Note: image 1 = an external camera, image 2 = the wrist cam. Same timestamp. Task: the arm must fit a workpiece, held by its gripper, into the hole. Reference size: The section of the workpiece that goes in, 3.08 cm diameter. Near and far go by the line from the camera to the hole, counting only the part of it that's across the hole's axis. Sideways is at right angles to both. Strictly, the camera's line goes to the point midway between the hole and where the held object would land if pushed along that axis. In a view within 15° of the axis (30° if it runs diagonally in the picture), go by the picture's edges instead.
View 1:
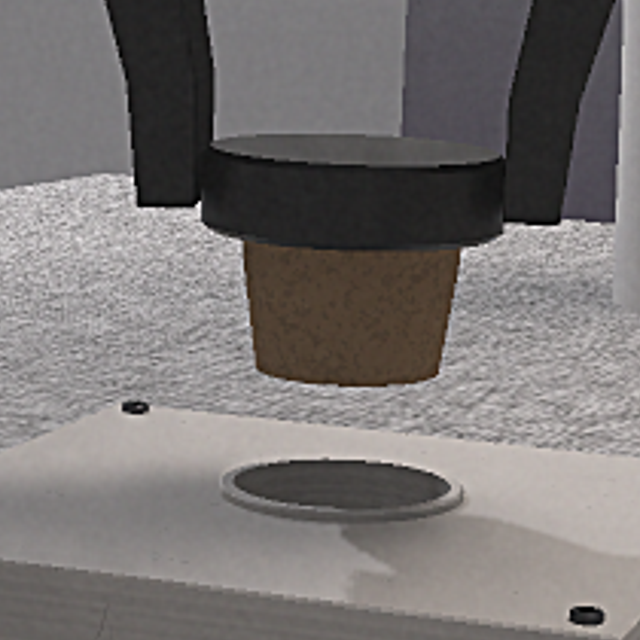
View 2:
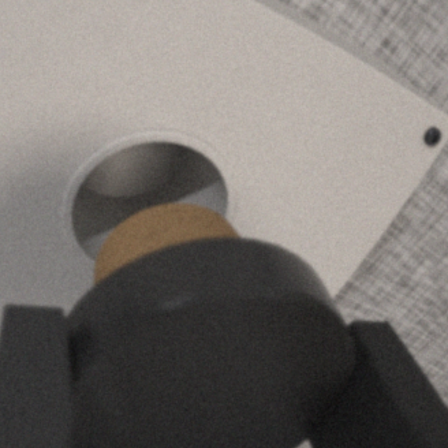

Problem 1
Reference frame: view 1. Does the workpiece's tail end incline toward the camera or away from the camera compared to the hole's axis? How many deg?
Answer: 0°
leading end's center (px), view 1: (347, 369)
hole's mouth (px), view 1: (342, 483)
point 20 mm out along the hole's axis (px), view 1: (347, 345)
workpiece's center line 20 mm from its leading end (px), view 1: (352, 230)
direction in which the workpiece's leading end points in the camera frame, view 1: [-0.04, 1.00, 0.09]
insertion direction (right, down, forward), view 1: [-0.05, 1.00, 0.09]
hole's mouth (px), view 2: (151, 213)
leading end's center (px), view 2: (168, 266)
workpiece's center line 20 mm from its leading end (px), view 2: (194, 349)
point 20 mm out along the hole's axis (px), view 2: (172, 278)
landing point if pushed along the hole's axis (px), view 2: (151, 213)
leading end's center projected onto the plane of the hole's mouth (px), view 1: (342, 483)
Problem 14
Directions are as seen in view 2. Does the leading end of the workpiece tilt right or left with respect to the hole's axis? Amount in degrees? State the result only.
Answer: 0°
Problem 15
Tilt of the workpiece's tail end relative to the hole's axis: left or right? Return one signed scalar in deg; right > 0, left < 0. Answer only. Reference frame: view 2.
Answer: 0
